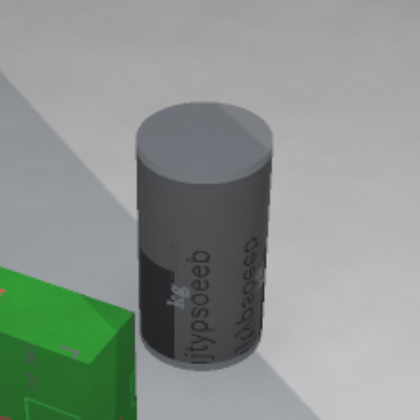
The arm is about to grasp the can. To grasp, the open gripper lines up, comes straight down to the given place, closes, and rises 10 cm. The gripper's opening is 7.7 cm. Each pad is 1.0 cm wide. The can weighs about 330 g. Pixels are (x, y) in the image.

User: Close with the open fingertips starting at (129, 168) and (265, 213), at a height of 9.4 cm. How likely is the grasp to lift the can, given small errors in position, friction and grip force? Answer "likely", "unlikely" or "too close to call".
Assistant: likely
